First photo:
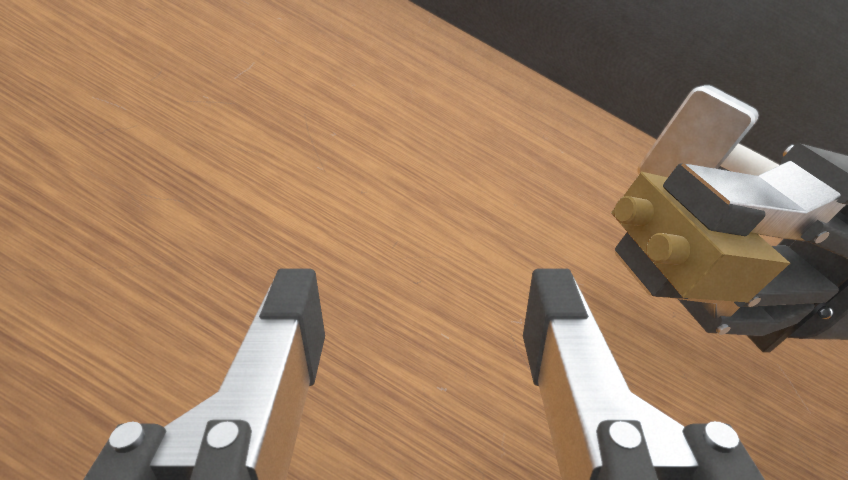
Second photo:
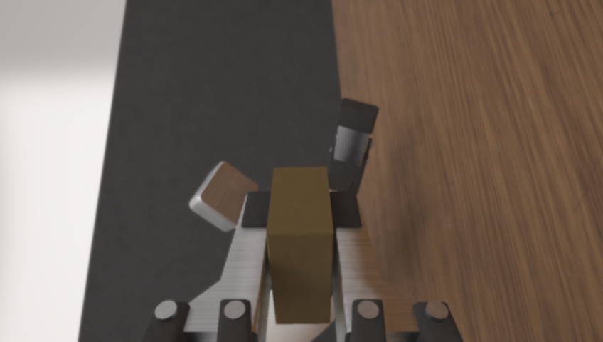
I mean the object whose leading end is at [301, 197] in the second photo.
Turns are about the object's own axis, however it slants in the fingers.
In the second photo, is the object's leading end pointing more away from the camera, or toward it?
away
